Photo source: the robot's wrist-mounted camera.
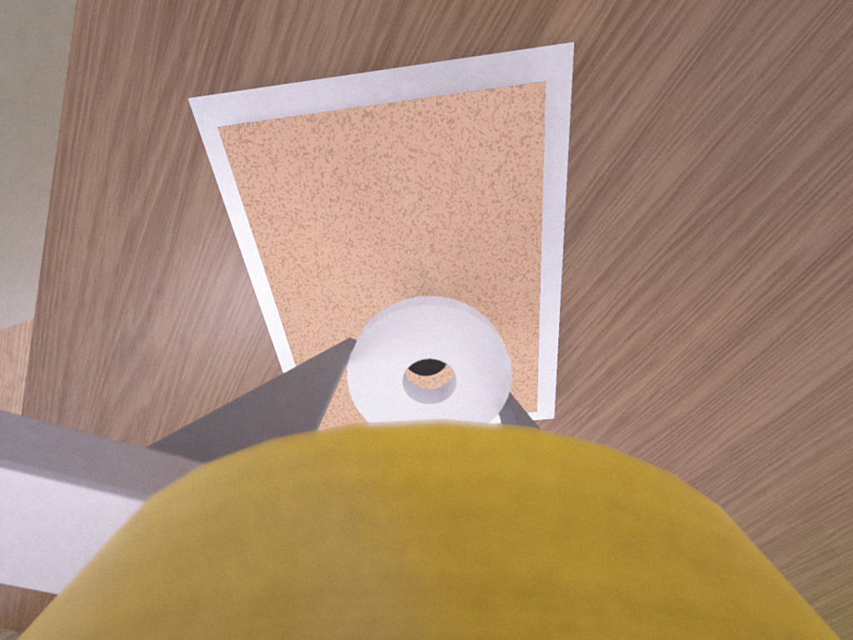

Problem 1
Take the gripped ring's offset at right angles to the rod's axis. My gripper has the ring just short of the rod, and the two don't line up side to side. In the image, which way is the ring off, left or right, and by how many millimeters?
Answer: Right, 1.5 mm
